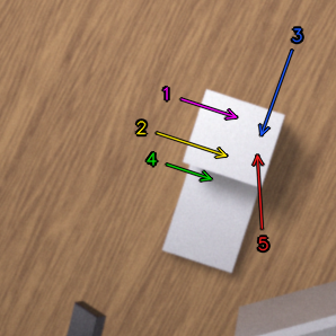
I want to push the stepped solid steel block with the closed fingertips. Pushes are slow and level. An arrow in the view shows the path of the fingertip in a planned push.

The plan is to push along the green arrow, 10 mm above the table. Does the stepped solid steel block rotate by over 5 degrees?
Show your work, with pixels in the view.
The push goes from [166, 164] to [210, 178].
In the view, it goes mostly right.
The center of mass is at [229, 158].
The push's line passes below the center of mass.
Pushing right, below the center of mass, turns it counterclockwise.
Answer: Yes.
